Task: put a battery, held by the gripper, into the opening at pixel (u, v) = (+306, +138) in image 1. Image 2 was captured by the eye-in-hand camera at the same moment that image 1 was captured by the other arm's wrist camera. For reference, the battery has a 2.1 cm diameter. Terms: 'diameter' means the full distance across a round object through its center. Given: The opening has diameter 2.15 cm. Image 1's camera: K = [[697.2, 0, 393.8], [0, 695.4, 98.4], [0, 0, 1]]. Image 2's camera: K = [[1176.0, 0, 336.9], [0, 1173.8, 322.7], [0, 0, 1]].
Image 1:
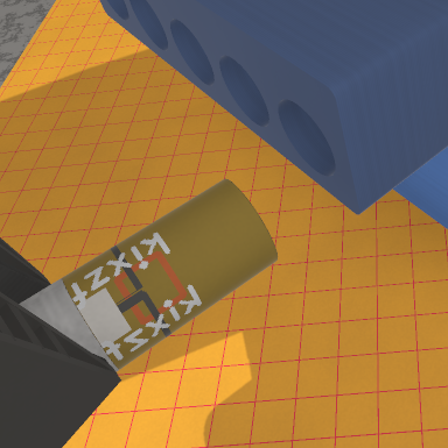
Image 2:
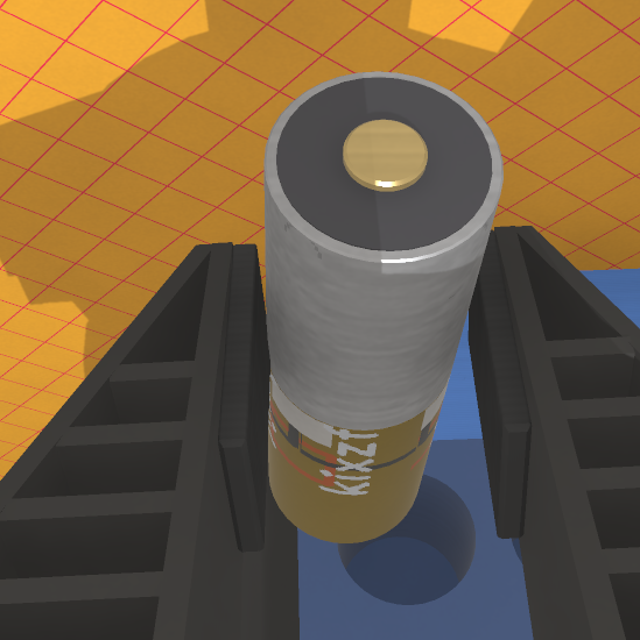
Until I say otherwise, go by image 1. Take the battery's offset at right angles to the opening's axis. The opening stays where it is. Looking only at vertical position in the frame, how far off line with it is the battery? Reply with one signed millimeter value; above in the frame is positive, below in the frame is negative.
-8.0 mm

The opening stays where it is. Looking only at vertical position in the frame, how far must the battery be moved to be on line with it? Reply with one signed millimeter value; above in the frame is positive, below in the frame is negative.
+8.0 mm

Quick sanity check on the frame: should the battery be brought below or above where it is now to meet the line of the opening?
Above

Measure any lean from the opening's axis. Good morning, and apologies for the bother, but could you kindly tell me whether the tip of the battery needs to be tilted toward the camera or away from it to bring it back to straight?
Away

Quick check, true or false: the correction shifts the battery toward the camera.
False

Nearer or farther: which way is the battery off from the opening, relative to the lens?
Nearer

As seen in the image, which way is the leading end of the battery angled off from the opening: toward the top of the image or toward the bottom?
bottom

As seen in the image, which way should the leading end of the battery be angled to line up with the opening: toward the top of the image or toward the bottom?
top
